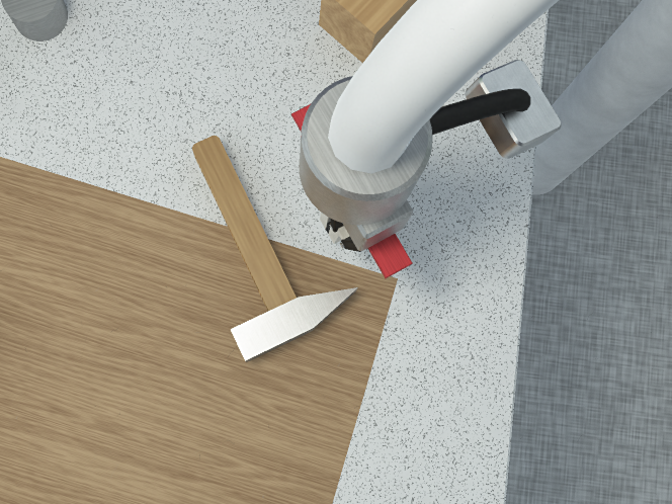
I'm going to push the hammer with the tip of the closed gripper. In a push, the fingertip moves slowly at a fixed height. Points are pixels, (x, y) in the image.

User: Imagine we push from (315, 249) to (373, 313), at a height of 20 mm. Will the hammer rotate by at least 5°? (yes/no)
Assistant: yes
